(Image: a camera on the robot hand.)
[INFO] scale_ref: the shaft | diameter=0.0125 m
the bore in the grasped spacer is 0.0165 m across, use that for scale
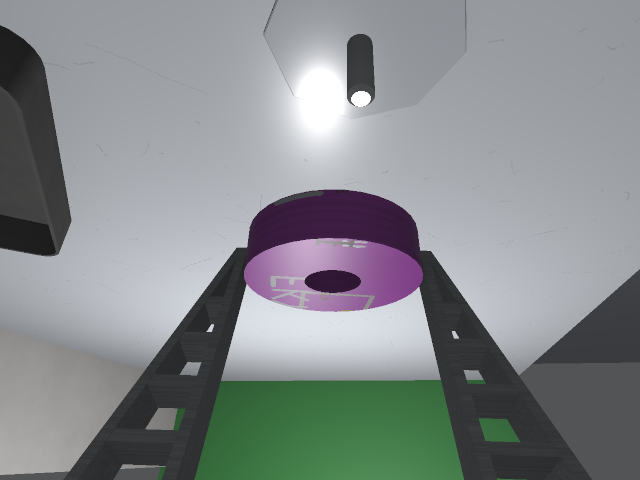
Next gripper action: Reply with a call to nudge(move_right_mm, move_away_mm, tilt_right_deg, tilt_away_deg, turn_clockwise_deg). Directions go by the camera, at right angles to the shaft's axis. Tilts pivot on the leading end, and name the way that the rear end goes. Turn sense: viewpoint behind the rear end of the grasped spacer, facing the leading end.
nudge(10.4, 14.7, -1, 1, 0)
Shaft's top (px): (361, 99)
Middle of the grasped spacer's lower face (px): (332, 239)
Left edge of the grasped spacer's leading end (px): (251, 240)
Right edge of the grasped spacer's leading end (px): (416, 237)
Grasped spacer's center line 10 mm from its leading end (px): (332, 268)
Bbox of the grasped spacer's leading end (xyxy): [249, 188, 417, 273]
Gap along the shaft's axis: 77.9 mm
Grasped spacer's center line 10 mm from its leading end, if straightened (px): (332, 268)
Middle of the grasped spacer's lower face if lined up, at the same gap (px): (364, 259)
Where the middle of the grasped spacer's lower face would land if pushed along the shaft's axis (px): (336, 71)
